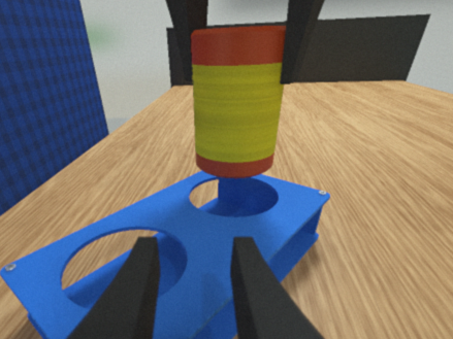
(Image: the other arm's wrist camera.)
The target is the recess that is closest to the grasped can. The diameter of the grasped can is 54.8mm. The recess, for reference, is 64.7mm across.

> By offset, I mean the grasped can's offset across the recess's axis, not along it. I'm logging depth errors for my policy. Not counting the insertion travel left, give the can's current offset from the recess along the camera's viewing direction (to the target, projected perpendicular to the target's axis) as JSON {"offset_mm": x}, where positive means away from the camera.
{"offset_mm": 10.2}
